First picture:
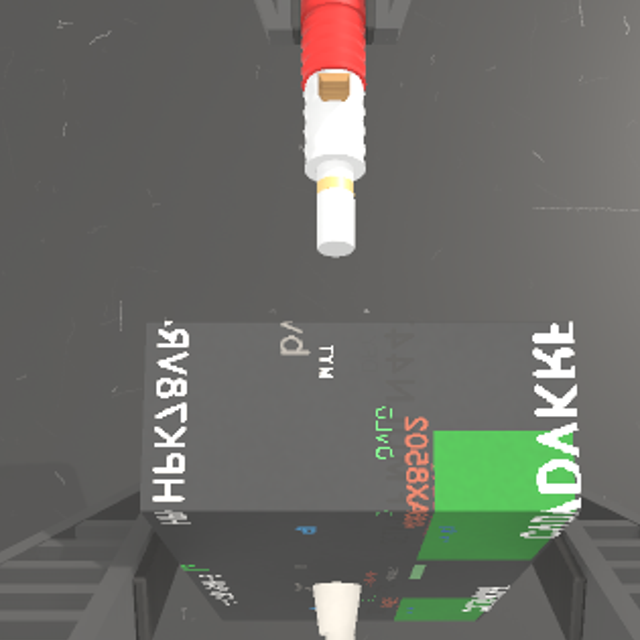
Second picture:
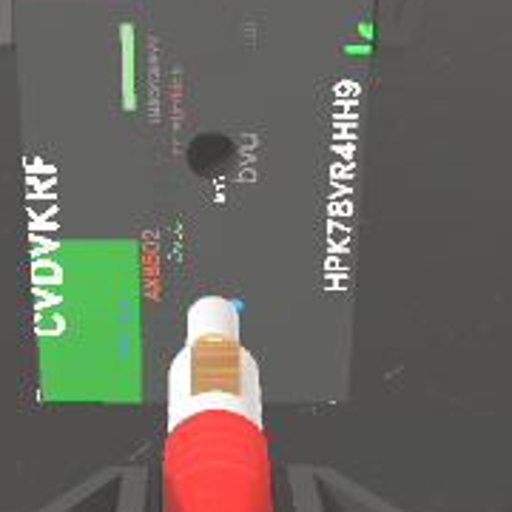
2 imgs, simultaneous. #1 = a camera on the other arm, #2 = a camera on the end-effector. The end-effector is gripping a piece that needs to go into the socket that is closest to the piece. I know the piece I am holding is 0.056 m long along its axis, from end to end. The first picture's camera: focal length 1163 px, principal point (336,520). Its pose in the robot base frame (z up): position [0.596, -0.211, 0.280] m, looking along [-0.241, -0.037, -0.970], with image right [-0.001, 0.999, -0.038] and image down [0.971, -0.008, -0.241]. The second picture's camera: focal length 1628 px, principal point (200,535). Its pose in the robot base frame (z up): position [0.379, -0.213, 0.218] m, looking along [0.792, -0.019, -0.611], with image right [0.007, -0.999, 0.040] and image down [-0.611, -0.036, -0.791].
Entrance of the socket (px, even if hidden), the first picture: (336,448)
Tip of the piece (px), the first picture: (335,248)
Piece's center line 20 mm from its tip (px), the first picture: (334,116)
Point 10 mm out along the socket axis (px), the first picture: (336,373)
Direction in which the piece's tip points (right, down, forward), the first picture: [0.01, 0.98, -0.21]
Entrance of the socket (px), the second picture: (211,155)
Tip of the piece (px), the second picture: (212,318)
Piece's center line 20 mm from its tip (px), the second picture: (215,423)
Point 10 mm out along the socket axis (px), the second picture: (211,192)
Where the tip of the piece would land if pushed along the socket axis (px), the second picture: (212,195)
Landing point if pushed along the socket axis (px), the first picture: (335,458)

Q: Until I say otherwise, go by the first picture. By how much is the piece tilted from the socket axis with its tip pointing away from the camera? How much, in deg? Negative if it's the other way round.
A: 0

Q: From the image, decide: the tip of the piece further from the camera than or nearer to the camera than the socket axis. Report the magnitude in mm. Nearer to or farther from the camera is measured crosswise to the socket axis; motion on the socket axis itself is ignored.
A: 4.8 mm further

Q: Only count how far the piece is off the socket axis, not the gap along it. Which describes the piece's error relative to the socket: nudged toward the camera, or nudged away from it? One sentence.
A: It's nudged away from the camera.

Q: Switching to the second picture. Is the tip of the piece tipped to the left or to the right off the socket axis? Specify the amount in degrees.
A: 1 deg left
